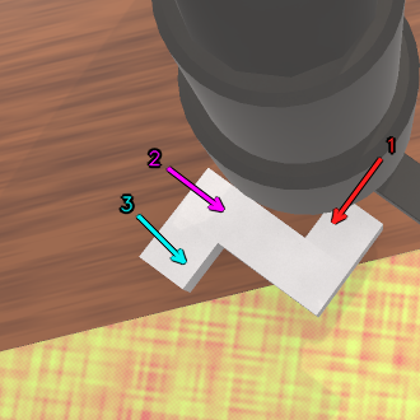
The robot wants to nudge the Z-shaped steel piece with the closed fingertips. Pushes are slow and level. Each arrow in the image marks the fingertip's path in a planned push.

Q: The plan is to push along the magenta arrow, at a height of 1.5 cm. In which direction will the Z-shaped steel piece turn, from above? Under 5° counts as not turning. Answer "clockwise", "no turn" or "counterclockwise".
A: no turn

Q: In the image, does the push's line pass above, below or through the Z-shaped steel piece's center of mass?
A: Through it

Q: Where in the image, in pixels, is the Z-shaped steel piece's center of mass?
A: (263, 243)

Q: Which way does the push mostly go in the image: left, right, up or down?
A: right

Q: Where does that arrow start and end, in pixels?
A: From (169, 169) to (221, 209)
